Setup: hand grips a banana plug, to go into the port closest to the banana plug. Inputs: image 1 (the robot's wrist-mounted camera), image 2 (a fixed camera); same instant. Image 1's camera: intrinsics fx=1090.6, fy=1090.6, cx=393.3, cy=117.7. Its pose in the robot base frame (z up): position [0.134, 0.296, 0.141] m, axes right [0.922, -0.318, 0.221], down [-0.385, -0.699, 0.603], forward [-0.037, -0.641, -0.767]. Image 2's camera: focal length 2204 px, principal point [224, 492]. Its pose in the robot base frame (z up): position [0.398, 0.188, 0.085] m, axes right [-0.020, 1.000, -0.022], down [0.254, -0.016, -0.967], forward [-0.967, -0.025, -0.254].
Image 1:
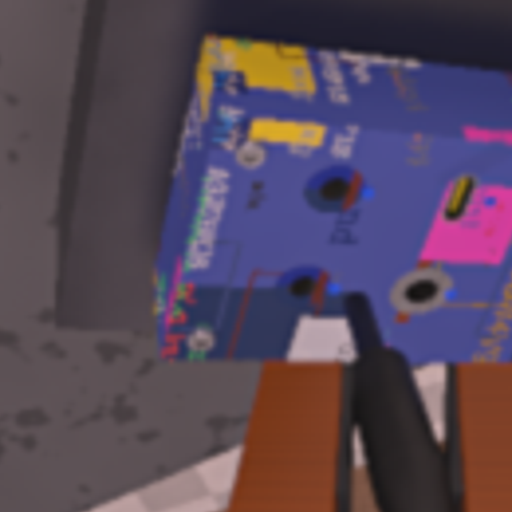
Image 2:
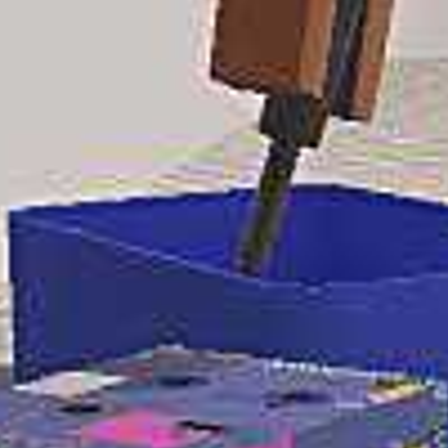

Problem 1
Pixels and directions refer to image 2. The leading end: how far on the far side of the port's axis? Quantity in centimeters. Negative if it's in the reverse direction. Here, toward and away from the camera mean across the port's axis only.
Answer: +0.23

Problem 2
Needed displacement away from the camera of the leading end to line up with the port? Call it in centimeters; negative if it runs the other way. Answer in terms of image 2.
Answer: -0.23

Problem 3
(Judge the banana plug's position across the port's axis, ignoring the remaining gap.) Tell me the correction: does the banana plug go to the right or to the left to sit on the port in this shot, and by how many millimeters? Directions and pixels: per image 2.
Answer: To the right, 5.8 millimeters

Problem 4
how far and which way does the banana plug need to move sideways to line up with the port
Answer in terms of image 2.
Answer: 5.8 mm right

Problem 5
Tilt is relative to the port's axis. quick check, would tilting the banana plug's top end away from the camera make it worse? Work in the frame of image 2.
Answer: no
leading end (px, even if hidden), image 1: [355, 301]
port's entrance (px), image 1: [334, 189]
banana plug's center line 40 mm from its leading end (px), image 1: [414, 494]
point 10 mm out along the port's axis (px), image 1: [347, 236]
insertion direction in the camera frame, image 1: [-0.22, -0.60, 0.77]
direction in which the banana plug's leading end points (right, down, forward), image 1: [-0.18, -0.35, 0.92]
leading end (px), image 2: [249, 271]
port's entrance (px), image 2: [296, 398]
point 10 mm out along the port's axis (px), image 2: [295, 322]
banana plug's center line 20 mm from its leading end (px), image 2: [292, 123]
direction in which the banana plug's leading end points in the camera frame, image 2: [-0.27, 0.91, 0.32]
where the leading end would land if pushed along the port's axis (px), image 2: [251, 395]
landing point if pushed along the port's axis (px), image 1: [334, 221]
